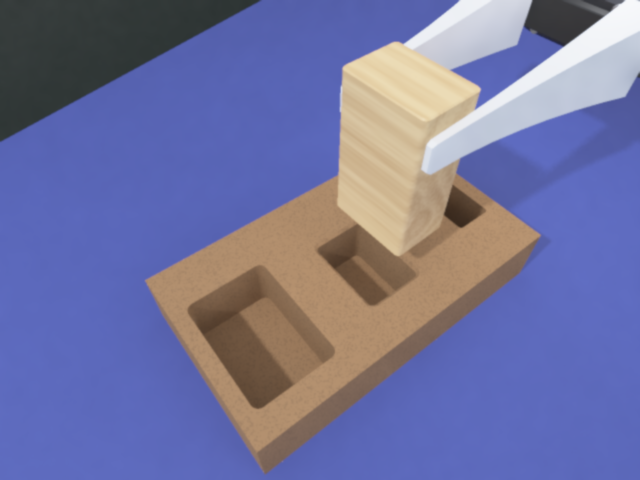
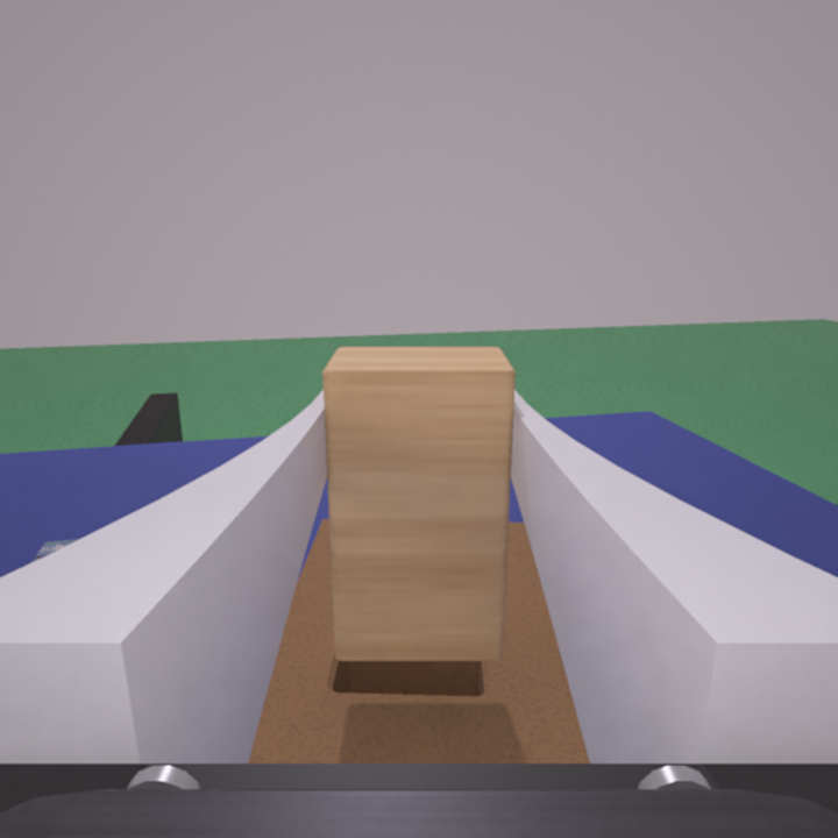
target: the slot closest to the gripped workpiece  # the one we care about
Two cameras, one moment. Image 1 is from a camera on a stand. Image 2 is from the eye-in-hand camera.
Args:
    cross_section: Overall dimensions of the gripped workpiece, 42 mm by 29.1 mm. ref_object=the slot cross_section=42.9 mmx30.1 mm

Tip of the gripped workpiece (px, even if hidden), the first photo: (387, 215)
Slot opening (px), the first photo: (365, 260)
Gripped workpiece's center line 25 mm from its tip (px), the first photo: (393, 176)
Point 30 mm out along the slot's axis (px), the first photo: (370, 219)
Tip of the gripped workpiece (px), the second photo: (418, 627)
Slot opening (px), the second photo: (410, 656)
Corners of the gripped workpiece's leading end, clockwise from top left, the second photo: (348, 598), (489, 598), (501, 661), (336, 661)
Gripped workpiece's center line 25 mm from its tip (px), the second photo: (418, 543)
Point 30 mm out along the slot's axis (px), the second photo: (409, 567)
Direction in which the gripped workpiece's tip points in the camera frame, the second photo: [0.00, 0.96, 0.29]
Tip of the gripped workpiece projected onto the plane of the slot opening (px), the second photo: (418, 689)
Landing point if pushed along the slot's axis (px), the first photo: (383, 241)
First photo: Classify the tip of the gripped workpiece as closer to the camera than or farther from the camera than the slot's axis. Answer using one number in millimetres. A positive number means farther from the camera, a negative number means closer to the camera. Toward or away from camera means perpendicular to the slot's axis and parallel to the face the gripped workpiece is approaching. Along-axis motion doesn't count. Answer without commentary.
+13
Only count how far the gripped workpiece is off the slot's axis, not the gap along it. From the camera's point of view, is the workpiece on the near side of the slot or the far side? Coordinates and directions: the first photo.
The far side.
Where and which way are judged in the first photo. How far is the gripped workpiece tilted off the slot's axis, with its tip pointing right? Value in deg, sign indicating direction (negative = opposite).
0
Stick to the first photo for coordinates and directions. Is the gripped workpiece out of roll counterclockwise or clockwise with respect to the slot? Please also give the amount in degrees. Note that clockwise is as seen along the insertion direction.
2° counterclockwise
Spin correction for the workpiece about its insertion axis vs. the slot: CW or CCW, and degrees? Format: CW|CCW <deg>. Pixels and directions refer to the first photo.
CW 2
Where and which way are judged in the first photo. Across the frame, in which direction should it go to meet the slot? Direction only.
left
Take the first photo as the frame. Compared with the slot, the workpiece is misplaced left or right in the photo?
Right
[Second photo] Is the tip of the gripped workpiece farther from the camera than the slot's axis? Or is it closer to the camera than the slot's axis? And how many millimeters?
15 mm closer
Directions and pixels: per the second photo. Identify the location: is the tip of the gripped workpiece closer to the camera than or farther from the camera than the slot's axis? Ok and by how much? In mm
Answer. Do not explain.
15 mm closer
